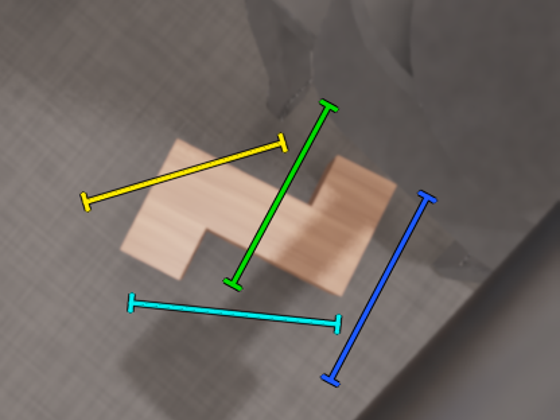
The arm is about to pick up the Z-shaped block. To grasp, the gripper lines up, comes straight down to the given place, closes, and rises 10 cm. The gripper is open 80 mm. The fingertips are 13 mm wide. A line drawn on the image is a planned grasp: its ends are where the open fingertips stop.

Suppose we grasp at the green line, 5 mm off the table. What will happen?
It's held firmly, and lifts cleanly.
